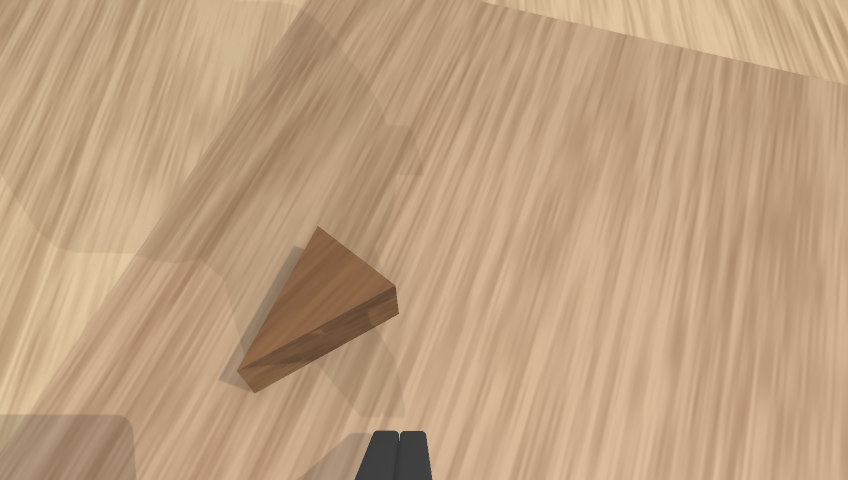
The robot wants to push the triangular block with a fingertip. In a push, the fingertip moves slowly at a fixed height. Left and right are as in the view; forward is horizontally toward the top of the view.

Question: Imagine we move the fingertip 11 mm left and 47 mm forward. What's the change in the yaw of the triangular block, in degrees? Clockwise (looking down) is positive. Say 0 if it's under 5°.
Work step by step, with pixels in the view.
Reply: The push goes from (399, 448) to (367, 289).
In the view, it goes mostly up.
The center of mass is at (323, 305).
The push's line passes right of the center of mass.
Pushing up, right of the center of mass, turns it counterclockwise.
Answer: -32
